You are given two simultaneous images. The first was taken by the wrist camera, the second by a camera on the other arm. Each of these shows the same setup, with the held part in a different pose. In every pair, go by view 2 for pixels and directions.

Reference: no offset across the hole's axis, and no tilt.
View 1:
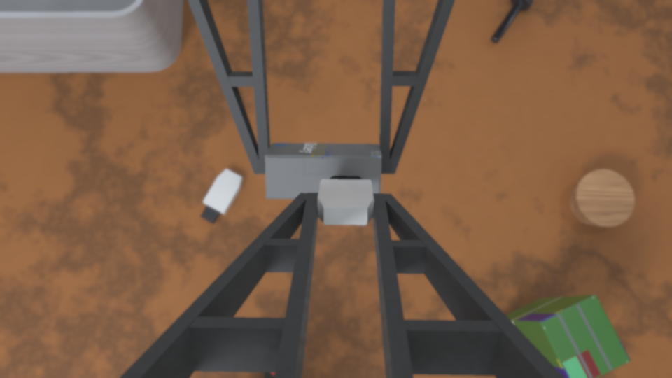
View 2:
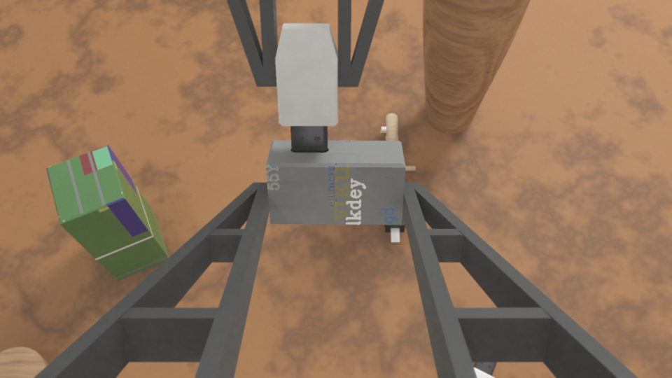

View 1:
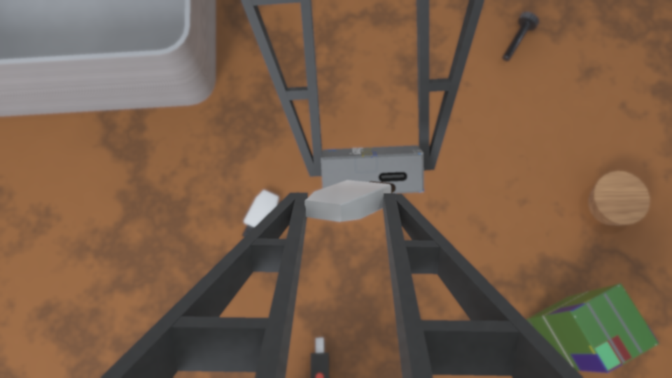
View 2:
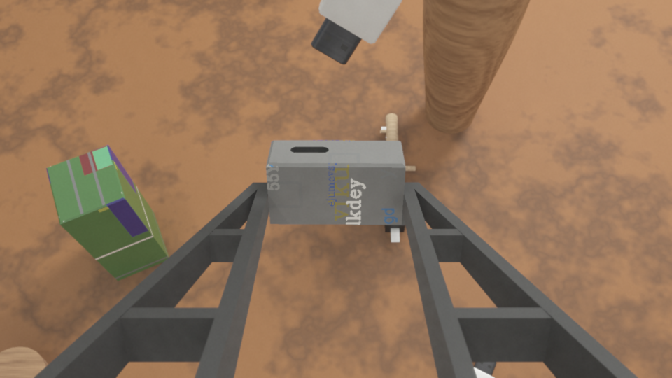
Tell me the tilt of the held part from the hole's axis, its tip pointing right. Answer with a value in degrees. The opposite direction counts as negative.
-31
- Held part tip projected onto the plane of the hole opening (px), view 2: [329, 154]

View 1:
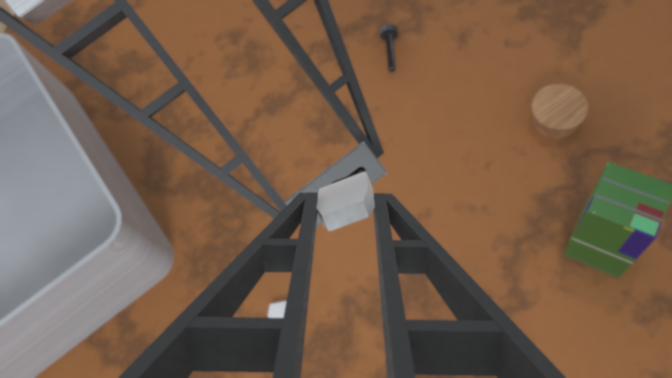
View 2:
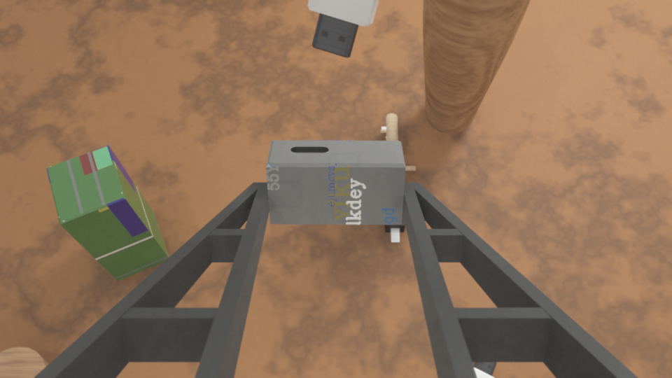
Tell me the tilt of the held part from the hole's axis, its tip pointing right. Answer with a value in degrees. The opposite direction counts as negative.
-15
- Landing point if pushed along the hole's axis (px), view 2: [331, 153]

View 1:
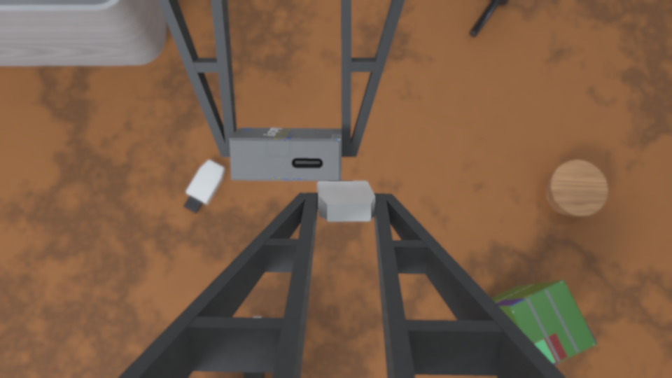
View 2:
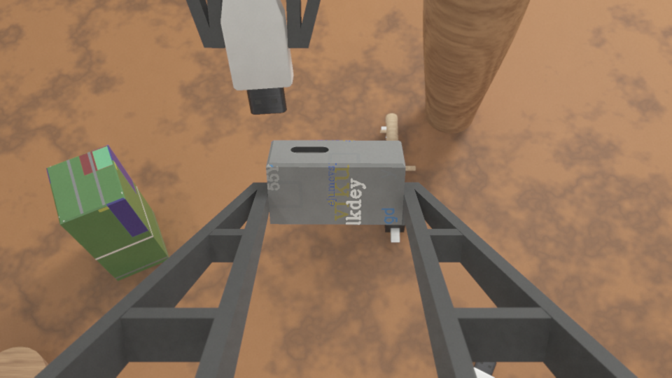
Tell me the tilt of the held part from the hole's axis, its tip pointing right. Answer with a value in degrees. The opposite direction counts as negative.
5
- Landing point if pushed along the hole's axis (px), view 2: [271, 141]

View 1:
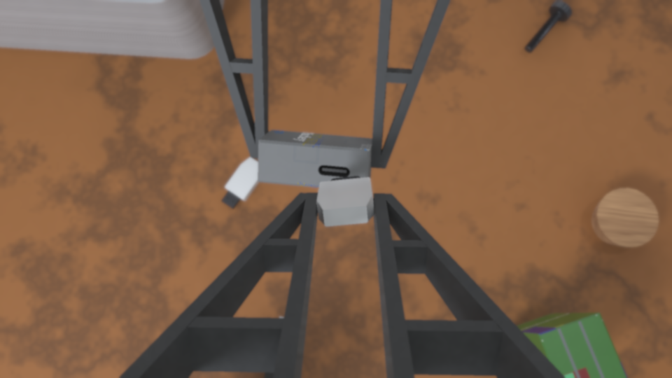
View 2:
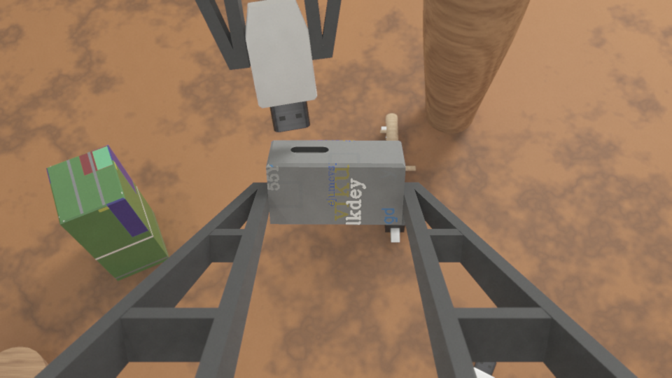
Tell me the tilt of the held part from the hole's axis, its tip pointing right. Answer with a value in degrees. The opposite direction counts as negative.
6
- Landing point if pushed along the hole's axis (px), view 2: [293, 147]

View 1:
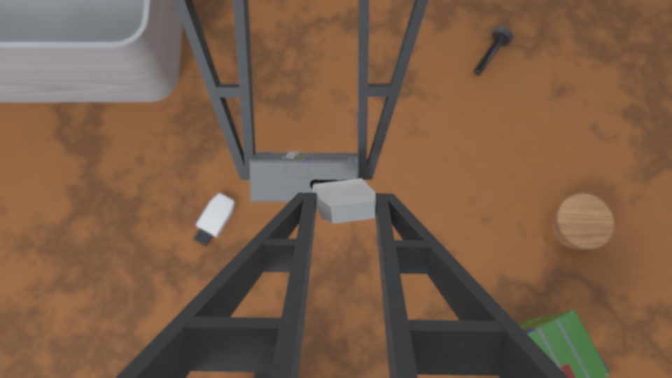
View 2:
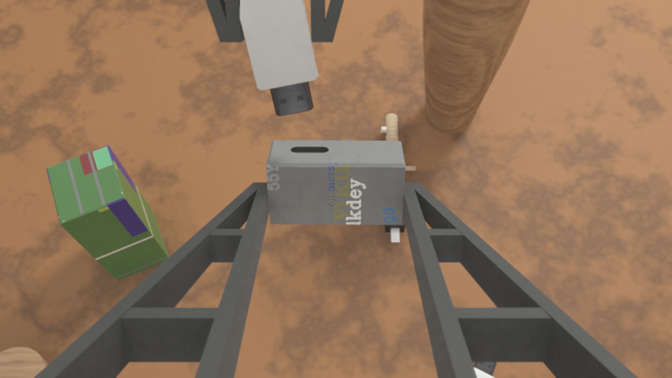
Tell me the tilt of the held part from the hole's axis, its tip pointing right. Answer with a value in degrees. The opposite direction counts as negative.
9
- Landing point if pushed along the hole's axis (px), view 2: [296, 153]
